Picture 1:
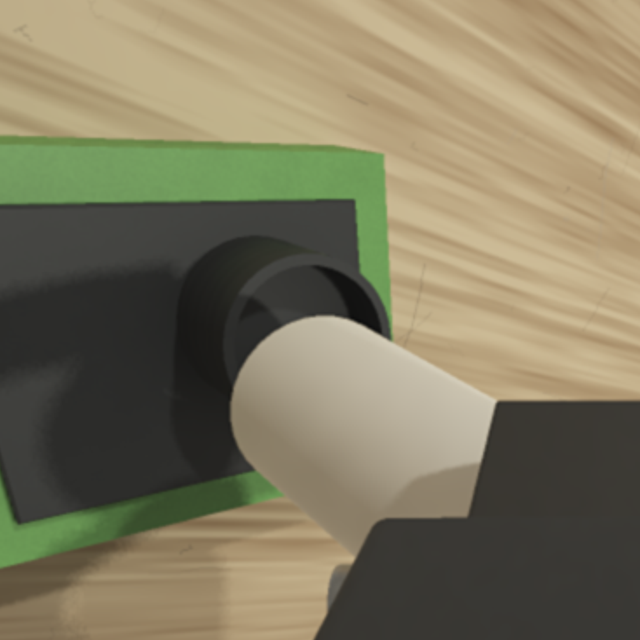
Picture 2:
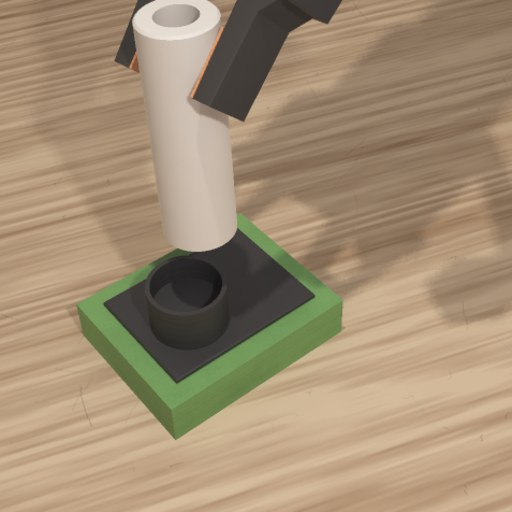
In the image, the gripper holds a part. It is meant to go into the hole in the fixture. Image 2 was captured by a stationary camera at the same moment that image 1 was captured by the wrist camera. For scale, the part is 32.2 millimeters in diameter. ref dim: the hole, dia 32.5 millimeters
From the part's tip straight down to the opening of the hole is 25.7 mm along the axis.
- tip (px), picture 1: [321, 405]
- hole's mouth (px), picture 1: [313, 346]
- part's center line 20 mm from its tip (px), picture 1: [379, 447]
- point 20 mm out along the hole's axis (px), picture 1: [363, 371]
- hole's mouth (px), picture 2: [185, 284]
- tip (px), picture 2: [200, 226]
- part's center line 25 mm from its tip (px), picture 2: [195, 180]
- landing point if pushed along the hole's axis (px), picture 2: [203, 268]
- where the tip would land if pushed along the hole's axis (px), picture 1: [258, 369]
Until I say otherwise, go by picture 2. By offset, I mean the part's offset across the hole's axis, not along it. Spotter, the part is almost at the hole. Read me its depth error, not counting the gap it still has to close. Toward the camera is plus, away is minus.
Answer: -9 mm
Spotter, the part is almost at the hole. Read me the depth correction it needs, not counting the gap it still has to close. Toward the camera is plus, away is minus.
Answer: +9 mm
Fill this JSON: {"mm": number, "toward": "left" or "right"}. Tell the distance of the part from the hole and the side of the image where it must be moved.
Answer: {"mm": 9, "toward": "left"}
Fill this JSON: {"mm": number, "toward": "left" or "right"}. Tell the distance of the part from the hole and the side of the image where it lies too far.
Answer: {"mm": 9, "toward": "right"}
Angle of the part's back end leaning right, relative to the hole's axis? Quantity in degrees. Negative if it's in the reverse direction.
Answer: -1
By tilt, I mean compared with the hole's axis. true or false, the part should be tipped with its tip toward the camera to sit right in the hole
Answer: false
